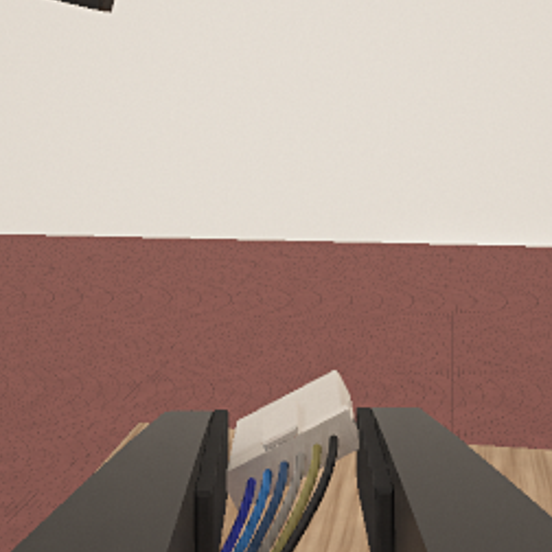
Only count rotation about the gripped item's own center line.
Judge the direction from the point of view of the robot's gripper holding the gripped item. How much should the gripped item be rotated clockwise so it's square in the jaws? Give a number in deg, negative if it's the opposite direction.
27.0
